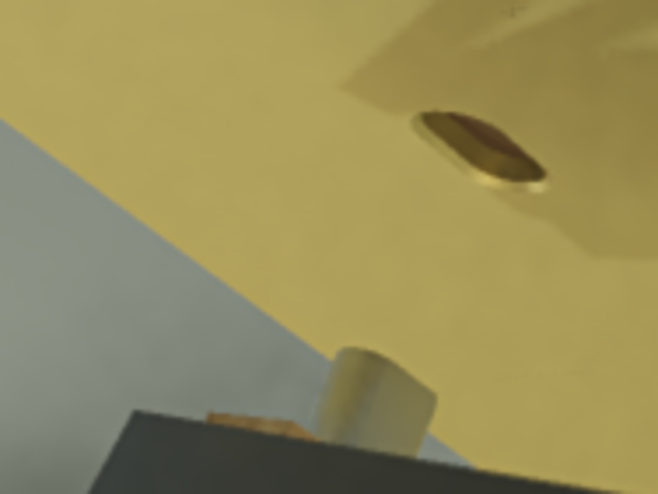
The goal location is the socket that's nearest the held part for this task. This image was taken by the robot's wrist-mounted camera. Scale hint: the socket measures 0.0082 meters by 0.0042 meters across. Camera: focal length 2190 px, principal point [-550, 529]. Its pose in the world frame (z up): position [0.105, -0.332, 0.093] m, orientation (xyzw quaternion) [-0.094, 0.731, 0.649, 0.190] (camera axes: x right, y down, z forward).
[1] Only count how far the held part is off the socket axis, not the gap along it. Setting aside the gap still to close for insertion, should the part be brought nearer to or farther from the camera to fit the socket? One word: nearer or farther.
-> nearer

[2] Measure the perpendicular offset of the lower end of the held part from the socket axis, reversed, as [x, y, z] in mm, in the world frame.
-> [1.2, -6.9, 0.0]

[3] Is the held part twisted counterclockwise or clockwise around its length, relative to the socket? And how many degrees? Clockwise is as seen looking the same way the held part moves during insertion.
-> 0°

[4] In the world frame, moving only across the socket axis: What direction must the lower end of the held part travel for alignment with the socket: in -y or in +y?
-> -y

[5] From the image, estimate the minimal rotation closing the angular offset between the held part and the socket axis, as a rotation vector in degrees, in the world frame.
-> [0, 0, 0]

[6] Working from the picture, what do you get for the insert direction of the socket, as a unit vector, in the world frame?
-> [0.00, 0.00, -1.00]

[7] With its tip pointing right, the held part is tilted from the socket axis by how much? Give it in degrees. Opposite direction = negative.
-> 0

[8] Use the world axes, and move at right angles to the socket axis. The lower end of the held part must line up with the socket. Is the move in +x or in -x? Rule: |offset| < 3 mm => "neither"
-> neither

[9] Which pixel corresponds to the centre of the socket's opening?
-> [482, 153]

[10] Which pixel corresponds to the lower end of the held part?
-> [388, 374]

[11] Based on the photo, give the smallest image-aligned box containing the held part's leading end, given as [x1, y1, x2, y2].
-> [338, 345, 439, 402]

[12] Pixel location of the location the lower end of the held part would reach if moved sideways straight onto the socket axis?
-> [408, 337]

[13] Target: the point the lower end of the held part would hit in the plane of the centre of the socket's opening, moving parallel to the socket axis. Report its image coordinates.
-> [458, 199]
